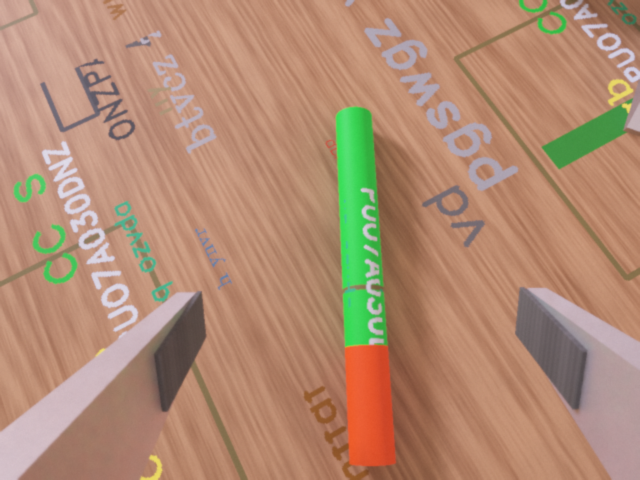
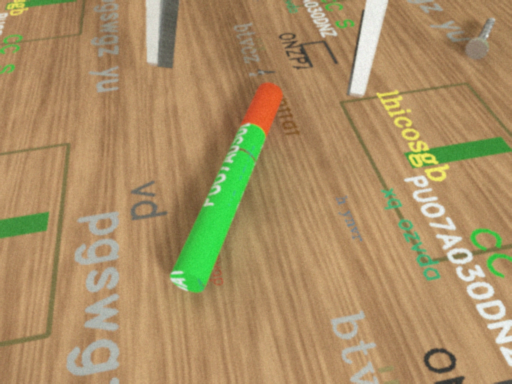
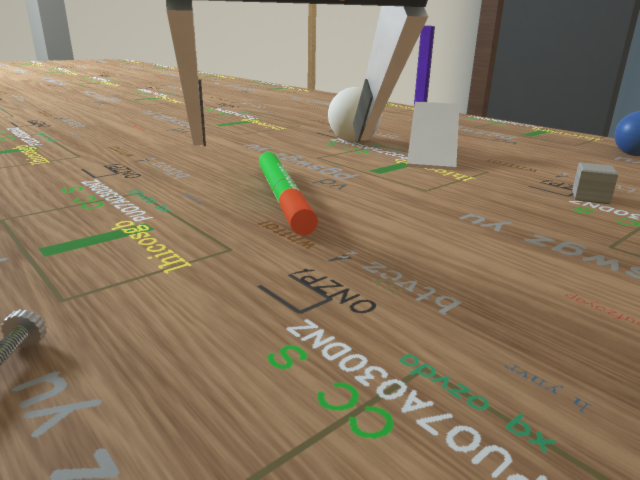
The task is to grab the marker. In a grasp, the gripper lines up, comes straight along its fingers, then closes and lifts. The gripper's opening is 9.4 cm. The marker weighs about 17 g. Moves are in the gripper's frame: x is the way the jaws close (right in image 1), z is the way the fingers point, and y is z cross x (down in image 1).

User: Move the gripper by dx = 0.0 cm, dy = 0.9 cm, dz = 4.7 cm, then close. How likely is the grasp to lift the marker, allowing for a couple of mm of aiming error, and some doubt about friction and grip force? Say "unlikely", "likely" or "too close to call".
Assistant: likely
